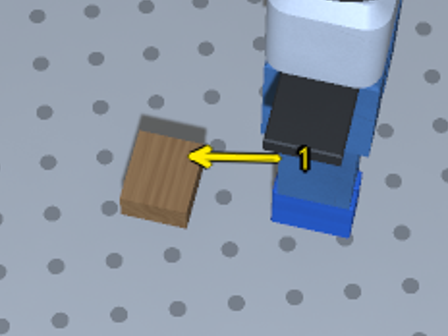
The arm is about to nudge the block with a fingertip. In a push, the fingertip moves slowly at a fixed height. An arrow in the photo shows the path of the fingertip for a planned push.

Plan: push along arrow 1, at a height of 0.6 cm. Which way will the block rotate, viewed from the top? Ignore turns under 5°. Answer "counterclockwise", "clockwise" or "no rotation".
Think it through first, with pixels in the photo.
The push goes from [277, 158] to [192, 156].
In the photo, it goes mostly left.
The center of mass is at [163, 179].
The push's line passes above the center of mass.
Pushing left, above the center of mass, turns it counterclockwise.
Answer: counterclockwise
